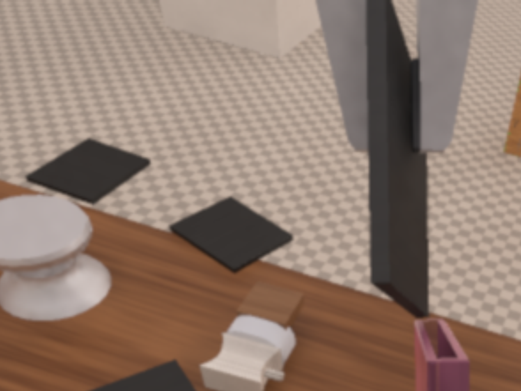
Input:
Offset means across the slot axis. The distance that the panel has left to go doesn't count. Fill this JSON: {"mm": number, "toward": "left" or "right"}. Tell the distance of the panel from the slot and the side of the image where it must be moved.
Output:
{"mm": 7, "toward": "right"}
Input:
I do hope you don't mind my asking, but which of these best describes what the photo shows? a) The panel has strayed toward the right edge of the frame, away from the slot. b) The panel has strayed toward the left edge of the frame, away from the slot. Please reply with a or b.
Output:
b
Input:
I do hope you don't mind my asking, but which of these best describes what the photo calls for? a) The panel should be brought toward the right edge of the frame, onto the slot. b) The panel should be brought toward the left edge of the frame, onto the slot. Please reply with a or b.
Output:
a
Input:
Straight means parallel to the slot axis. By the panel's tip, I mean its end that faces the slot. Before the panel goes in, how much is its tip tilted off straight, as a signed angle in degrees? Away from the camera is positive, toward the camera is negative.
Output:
-17°
